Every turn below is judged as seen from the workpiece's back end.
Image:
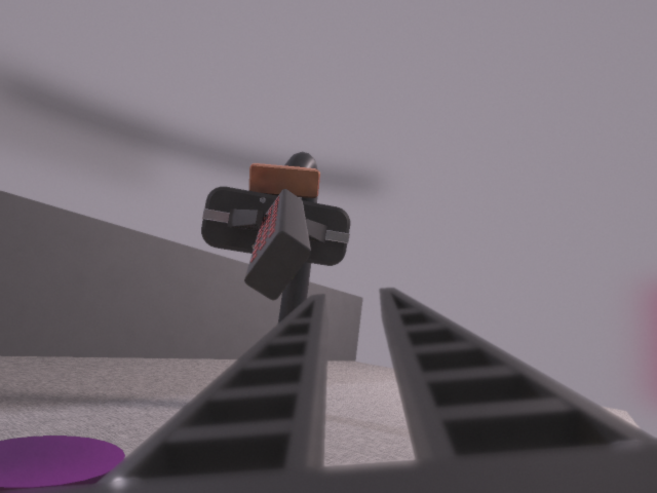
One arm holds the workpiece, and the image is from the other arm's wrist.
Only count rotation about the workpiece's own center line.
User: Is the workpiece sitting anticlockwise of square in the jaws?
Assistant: yes
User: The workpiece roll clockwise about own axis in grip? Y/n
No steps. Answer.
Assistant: no
